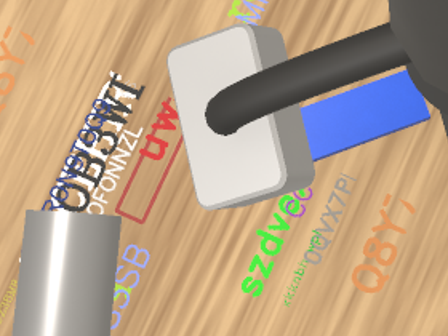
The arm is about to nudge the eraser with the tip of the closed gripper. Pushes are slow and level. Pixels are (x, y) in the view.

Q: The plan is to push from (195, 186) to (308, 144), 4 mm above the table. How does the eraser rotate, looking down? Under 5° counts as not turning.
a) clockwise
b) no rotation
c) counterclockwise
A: b
